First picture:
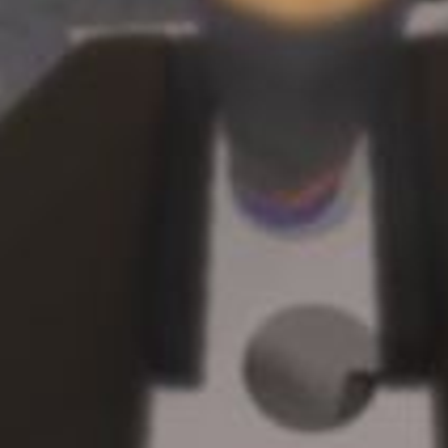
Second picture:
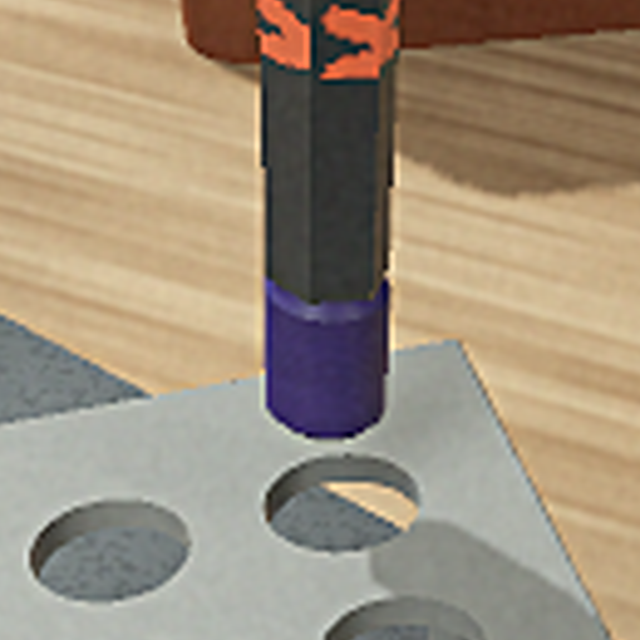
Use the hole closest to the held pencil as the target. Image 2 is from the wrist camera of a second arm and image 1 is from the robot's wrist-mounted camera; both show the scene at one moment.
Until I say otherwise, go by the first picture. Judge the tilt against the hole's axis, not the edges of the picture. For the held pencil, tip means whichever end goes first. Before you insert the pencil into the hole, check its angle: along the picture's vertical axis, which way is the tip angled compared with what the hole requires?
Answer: Down

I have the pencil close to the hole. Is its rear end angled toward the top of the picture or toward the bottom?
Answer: Top

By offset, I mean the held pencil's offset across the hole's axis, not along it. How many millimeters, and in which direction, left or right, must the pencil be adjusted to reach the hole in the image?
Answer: 1 mm, right
